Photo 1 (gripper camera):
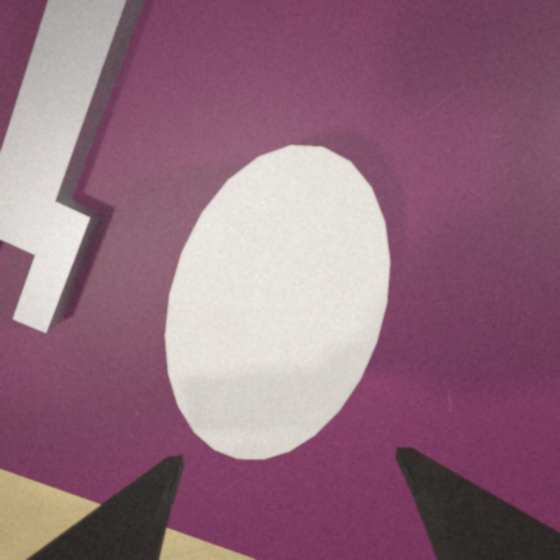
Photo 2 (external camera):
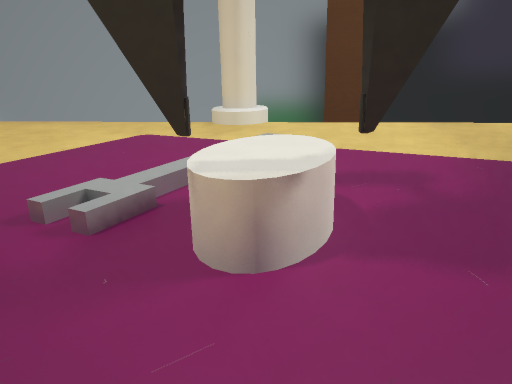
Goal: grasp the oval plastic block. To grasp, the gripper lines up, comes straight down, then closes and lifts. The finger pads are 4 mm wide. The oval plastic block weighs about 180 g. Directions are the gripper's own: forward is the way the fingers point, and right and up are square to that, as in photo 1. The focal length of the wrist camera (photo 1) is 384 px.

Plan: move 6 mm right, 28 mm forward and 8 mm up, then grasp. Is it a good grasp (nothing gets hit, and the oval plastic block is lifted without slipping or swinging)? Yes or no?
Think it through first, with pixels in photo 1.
Open fingertips: (215, 386) and (389, 380)
Their height above the table: 24 mm
Way in: a finger hits the oval plastic block at (210, 412).
Answer: No

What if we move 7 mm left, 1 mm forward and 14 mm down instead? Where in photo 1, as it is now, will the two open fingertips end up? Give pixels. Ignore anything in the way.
(166, 497) and (369, 489)

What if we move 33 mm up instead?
(174, 359) and (402, 352)
